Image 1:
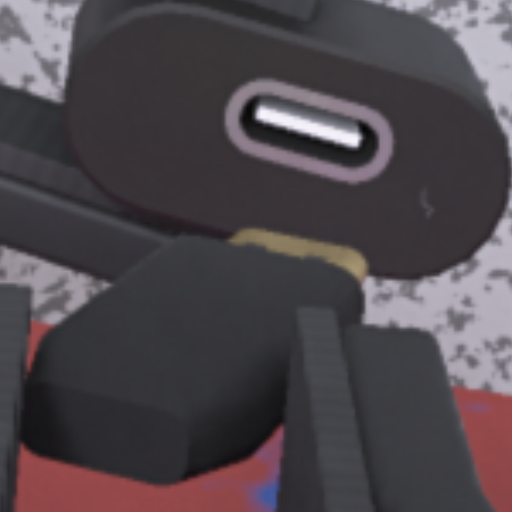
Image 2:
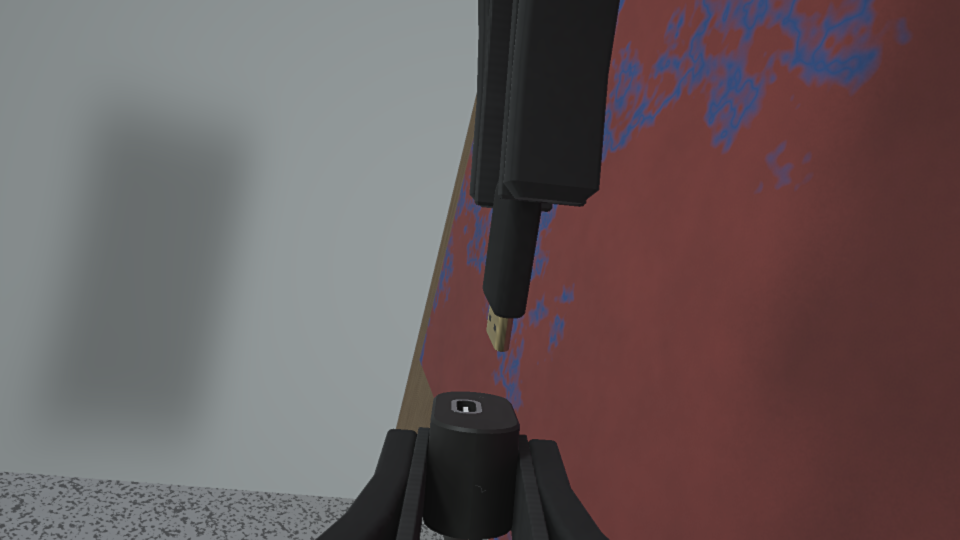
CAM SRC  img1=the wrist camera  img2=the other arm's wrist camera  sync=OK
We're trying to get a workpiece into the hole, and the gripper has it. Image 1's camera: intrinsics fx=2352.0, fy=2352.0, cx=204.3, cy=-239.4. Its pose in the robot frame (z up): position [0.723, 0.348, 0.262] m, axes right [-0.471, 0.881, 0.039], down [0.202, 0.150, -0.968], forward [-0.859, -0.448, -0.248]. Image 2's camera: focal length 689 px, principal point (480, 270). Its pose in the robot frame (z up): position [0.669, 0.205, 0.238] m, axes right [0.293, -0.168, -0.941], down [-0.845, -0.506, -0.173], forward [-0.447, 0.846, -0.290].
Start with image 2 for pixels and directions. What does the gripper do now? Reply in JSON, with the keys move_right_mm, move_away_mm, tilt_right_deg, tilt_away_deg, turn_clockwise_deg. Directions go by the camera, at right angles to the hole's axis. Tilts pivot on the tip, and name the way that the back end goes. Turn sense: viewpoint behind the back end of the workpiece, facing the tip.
{"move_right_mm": -4.3, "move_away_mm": -0.3, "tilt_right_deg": -3, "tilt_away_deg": 21, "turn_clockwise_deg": 12}
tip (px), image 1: (300, 258)
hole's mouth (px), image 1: (309, 130)
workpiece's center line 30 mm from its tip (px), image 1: (106, 429)
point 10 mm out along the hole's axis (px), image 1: (319, 182)
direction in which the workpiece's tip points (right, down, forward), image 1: [0.34, -0.07, 0.94]
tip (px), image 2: (497, 340)
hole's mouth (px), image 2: (466, 406)
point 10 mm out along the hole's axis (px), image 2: (471, 346)
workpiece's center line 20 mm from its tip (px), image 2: (513, 227)
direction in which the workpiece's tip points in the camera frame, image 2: [-0.12, 0.92, 0.37]
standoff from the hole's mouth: 11 mm
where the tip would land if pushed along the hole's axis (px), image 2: (491, 408)
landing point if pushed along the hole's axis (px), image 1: (289, 194)
